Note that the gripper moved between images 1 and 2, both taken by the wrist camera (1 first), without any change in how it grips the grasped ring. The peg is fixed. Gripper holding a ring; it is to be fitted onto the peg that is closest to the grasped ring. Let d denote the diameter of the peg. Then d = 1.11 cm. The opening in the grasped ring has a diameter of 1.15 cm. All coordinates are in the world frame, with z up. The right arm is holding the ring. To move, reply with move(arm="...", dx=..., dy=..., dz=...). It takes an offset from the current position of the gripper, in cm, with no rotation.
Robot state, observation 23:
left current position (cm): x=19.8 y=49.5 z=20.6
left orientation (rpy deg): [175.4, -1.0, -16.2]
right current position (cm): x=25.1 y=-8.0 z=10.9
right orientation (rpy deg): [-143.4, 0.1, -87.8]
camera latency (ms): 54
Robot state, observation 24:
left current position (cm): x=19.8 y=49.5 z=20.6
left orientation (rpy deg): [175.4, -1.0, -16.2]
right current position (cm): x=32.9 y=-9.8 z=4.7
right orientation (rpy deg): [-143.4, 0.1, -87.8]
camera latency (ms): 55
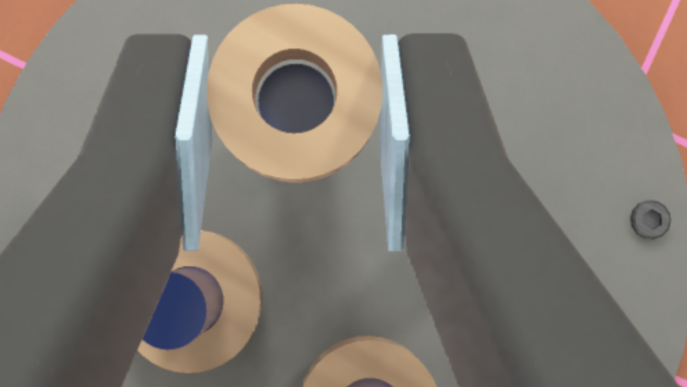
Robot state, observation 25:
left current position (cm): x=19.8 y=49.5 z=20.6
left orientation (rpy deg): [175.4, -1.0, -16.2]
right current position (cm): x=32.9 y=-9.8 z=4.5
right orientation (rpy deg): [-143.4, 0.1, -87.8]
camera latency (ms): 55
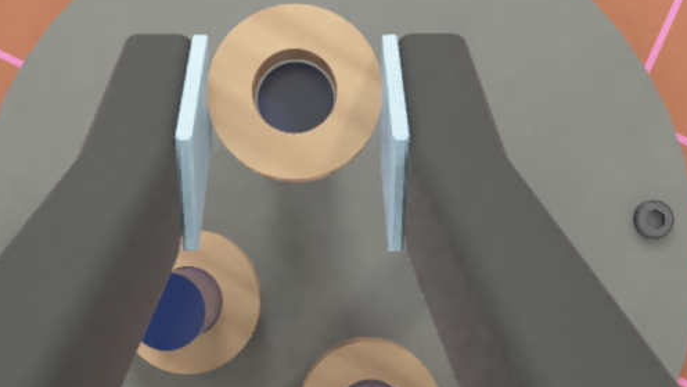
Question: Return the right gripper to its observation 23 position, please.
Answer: move(arm="right", dx=-7.8, dy=1.8, dz=6.4)
